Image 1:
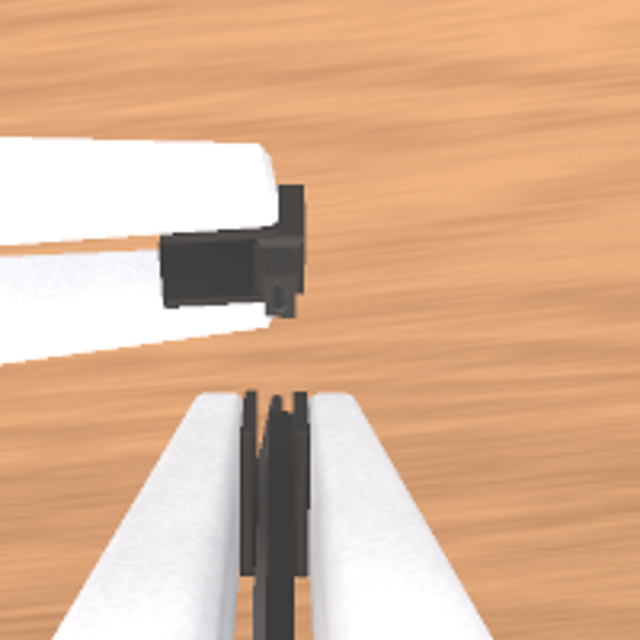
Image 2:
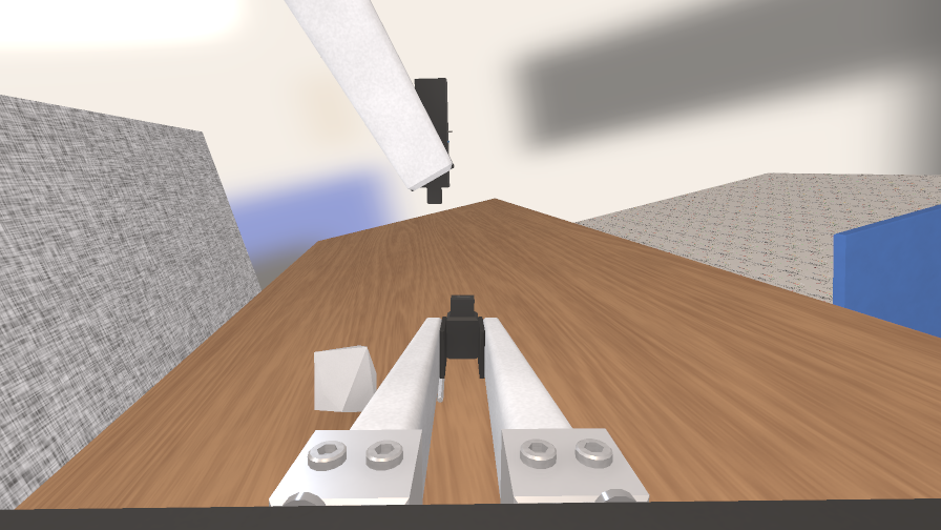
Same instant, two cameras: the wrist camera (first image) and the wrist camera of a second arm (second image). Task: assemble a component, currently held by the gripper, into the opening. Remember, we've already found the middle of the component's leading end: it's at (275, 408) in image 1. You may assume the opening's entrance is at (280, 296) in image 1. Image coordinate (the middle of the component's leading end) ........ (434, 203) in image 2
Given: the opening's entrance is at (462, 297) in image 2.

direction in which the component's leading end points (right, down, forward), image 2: [0.01, 0.97, 0.25]
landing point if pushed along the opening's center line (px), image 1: (274, 247)
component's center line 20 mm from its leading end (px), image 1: (273, 525)
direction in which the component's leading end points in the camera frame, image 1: [0.00, -0.60, 0.80]
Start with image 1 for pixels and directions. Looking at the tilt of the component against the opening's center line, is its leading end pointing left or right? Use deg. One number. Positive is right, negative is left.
0
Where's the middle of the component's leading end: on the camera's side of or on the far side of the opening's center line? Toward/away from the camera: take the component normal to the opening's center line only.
camera's side
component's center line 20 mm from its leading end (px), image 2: (432, 144)
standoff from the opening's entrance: 0.0351 m
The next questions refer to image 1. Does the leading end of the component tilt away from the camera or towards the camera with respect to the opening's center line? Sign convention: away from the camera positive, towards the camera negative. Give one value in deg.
1
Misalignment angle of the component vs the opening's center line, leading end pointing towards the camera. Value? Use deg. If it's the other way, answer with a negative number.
-1
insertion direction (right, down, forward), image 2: [-0.01, 0.97, 0.24]
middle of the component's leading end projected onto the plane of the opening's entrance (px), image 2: (435, 298)
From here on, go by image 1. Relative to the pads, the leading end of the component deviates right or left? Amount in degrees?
0°
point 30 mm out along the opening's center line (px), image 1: (281, 433)
